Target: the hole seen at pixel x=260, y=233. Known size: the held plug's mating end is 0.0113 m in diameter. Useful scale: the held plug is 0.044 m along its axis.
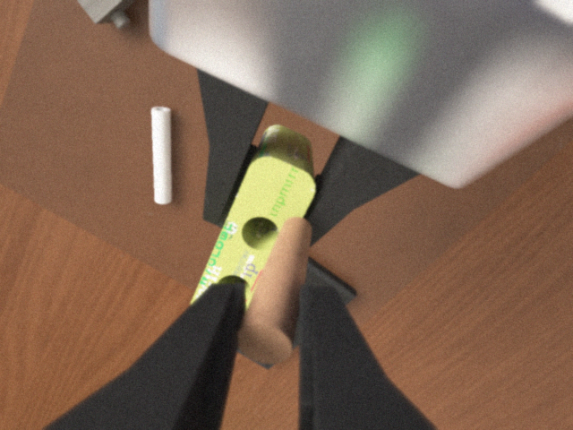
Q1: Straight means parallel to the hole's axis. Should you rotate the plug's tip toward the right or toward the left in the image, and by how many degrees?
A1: Toward the left, 7°
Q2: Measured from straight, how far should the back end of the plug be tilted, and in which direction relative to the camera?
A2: 7°, toward the camera
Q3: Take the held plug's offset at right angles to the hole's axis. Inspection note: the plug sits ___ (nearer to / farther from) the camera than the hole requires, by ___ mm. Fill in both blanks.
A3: Nearer to, 4.9 mm
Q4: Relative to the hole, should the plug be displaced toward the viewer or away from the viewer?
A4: Away from the viewer
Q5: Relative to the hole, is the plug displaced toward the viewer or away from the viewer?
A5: Toward the viewer
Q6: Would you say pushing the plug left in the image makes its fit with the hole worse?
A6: No
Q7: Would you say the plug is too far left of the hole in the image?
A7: No
